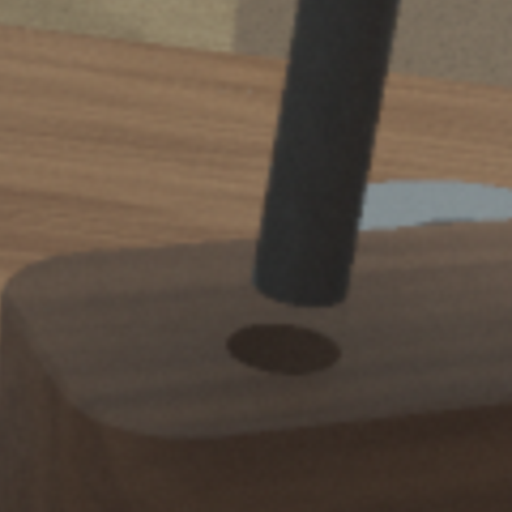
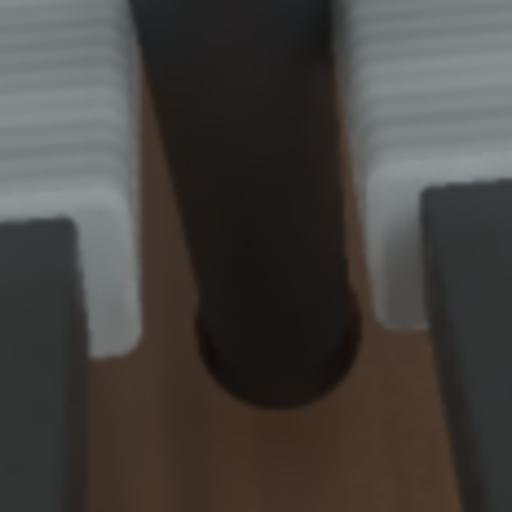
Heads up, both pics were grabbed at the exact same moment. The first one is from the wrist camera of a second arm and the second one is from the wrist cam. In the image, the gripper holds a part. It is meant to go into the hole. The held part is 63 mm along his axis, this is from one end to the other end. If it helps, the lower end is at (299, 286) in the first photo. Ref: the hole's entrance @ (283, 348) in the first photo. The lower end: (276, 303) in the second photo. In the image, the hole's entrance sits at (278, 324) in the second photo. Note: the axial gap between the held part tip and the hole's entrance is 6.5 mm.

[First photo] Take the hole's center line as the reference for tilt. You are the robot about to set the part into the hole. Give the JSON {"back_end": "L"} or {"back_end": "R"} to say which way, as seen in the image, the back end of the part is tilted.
{"back_end": "R"}
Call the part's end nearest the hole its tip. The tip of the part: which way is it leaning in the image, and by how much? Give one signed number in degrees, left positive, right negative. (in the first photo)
3°
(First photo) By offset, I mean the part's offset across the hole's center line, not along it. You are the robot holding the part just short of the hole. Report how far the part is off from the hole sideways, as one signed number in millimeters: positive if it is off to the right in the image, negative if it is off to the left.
+1 mm
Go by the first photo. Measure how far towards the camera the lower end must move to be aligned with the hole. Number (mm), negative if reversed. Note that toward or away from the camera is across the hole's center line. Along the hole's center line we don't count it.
0
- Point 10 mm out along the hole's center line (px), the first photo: (294, 254)
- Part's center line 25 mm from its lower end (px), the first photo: (341, 44)
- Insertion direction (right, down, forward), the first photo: [-0.12, 0.95, 0.29]
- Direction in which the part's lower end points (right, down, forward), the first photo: [-0.17, 0.94, 0.28]
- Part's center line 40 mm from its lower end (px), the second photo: (241, 68)
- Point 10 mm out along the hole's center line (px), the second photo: (273, 270)
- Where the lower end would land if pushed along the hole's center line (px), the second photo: (279, 338)
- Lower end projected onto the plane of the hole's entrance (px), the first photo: (292, 347)
